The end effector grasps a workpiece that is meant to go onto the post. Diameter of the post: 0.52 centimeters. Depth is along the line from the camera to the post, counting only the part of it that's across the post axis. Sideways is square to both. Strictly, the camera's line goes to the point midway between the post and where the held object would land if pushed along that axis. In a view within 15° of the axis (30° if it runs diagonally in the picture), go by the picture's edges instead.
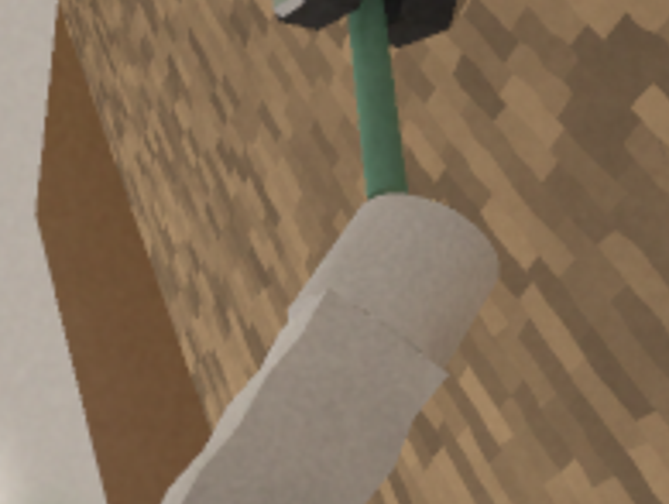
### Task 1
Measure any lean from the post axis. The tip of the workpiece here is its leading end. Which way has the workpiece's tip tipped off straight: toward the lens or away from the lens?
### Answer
Away from the lens, by 16°.
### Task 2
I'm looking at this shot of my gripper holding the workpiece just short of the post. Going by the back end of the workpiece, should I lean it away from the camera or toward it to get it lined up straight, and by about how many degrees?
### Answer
Away from the camera, 16°
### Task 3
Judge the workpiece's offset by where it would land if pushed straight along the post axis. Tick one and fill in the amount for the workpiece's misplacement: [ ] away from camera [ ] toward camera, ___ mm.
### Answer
Toward camera, 7.5 mm
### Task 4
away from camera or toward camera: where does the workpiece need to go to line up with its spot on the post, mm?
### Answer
away from camera, 7.5 mm
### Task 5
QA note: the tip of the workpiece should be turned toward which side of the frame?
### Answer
Left
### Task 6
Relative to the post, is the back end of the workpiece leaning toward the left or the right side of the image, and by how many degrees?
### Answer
Toward the left side, 31 degrees
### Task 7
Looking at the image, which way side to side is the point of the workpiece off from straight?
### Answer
Right
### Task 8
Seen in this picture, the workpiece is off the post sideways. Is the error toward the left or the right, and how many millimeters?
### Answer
Toward the right, 3.5 mm
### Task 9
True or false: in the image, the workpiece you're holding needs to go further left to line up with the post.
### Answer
True
